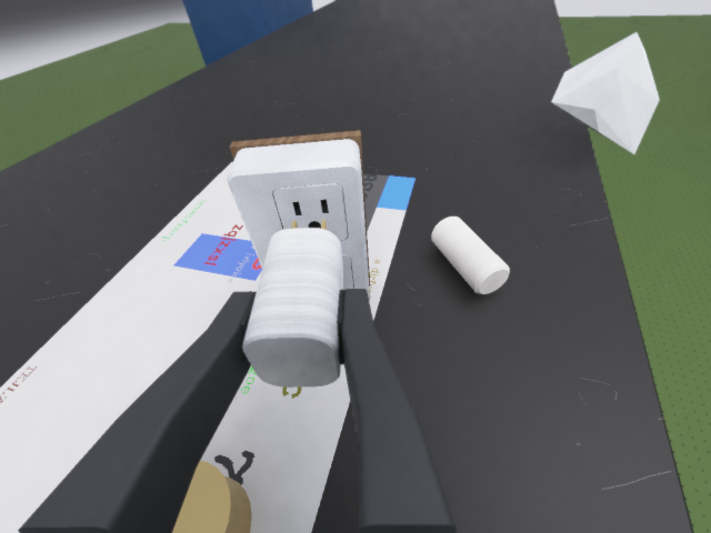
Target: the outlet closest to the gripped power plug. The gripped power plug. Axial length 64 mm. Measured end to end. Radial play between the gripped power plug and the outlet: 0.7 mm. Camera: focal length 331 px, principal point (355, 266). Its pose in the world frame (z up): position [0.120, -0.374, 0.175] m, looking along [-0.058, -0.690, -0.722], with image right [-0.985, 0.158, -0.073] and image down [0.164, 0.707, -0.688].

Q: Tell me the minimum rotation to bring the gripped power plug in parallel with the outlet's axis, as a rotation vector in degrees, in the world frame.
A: [0, 0, 2]
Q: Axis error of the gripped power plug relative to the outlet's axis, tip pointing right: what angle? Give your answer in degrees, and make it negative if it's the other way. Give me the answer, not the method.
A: 2
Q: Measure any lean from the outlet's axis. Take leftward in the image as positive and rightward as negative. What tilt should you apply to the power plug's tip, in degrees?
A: 2°
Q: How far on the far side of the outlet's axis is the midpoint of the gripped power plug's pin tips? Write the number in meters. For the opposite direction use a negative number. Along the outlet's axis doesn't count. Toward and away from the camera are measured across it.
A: 0.0008
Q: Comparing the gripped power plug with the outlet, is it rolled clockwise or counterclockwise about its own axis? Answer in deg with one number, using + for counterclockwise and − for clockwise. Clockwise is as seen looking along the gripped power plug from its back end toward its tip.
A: -2
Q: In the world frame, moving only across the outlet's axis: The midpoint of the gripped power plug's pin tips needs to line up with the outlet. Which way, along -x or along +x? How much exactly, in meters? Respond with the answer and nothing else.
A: 0.0000 m
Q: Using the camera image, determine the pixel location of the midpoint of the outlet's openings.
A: (312, 216)
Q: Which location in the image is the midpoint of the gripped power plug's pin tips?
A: (311, 233)
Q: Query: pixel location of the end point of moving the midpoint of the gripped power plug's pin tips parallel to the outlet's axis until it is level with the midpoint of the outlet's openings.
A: (313, 217)
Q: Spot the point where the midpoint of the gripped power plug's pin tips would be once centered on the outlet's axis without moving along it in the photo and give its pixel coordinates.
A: (311, 232)
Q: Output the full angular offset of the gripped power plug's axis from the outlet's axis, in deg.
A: 2 deg
